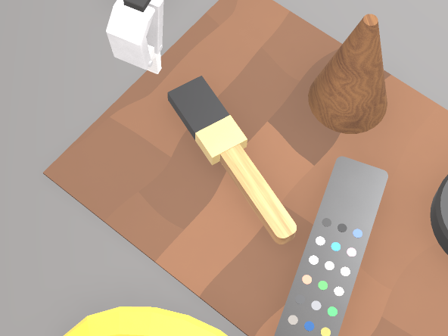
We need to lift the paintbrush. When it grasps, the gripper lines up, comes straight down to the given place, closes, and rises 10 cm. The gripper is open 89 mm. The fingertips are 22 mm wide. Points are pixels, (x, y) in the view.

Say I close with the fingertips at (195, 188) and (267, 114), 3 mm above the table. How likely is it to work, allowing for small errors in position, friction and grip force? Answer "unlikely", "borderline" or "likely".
likely
